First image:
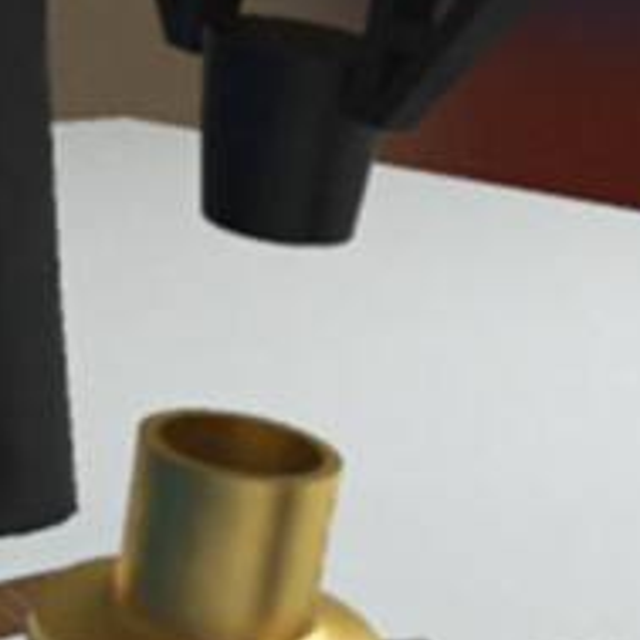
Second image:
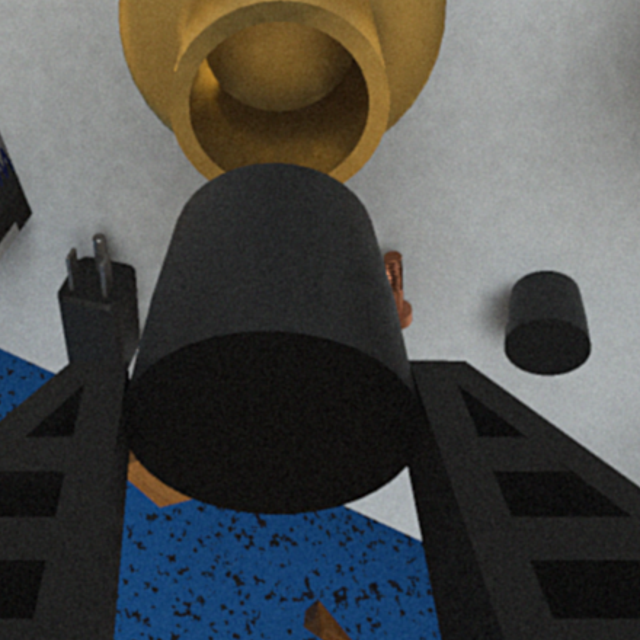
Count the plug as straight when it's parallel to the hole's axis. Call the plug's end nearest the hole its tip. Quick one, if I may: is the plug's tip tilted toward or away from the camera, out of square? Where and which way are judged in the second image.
Toward
